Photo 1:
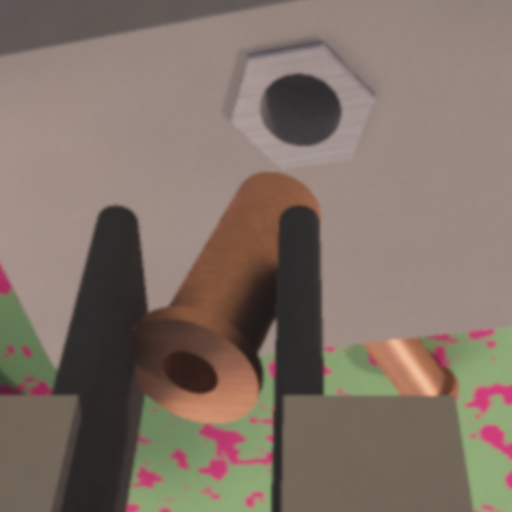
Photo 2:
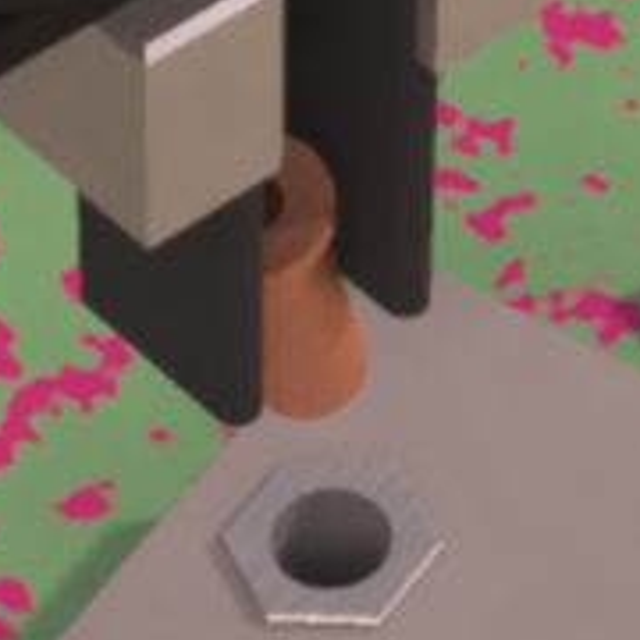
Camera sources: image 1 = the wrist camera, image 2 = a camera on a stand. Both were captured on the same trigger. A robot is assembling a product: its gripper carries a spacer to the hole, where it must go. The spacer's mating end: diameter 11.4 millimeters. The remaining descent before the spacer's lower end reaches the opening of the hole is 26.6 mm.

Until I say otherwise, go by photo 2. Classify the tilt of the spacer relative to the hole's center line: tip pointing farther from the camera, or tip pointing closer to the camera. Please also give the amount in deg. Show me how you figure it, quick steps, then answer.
If it were straight, the spacer would be seen about 38° from end-on
It's seen about 30° from end-on
Its rear end leans 38 - 30 = 8° closer to the camera, so its tip points farther from the camera
Final answer: farther, 8 degrees
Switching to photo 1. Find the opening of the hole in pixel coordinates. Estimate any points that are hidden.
(300, 110)
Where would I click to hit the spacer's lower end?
(278, 209)
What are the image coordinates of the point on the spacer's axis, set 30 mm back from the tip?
(191, 370)
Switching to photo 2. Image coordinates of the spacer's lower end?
(309, 365)
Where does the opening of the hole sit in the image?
(330, 538)
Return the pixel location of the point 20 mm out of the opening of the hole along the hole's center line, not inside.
(319, 414)
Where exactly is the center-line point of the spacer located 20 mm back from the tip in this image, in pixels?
(270, 261)
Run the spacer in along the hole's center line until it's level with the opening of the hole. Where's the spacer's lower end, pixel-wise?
(324, 532)
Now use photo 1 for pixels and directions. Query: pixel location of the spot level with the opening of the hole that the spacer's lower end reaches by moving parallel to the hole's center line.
(300, 105)
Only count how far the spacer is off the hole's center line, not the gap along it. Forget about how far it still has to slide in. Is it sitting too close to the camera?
Yes
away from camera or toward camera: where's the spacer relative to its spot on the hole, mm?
toward camera, 0.9 mm
